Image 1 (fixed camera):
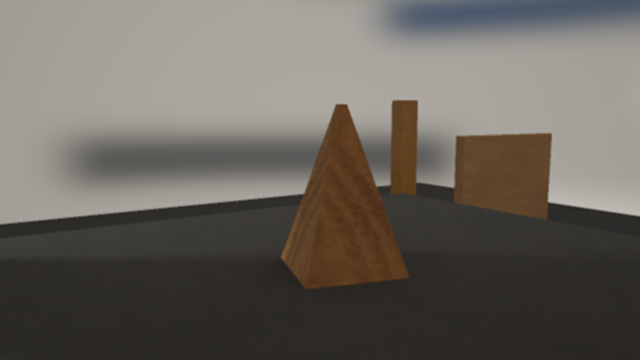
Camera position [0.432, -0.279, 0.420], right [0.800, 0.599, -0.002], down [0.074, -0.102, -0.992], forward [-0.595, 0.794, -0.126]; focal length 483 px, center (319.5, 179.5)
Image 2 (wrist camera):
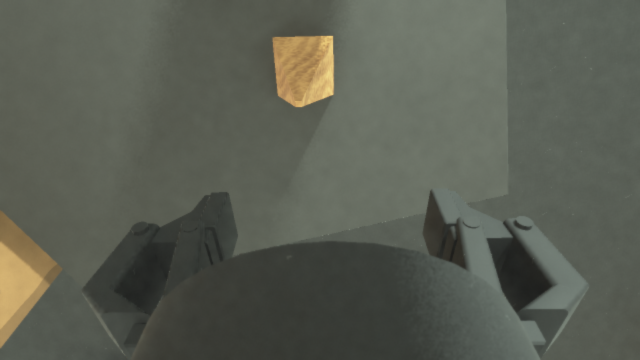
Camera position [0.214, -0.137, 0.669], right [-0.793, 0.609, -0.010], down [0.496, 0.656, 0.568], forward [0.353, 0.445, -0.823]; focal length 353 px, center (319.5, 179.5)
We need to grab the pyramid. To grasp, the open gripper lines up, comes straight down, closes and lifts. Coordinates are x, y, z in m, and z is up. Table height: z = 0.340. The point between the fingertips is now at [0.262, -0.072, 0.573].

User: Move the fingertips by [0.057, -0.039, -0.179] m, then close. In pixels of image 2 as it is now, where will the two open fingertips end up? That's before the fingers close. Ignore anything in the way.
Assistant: [194, 69] and [280, 66]

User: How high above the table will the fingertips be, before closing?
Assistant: 0.054 m

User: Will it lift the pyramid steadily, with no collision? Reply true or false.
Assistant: false

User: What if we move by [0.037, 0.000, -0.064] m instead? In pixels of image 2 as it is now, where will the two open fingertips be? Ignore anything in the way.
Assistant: [211, 169] and [336, 167]

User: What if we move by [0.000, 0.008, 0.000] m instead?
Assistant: [248, 227] and [435, 225]

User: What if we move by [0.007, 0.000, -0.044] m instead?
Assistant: [243, 160] and [390, 157]

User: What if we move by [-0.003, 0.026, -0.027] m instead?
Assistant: [292, 209] and [445, 207]

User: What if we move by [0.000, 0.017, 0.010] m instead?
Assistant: [262, 262] and [455, 260]

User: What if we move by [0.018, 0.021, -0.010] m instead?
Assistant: [246, 250] and [407, 248]

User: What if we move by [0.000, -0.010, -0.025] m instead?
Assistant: [229, 159] and [398, 155]

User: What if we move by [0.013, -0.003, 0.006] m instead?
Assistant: [199, 238] and [392, 235]
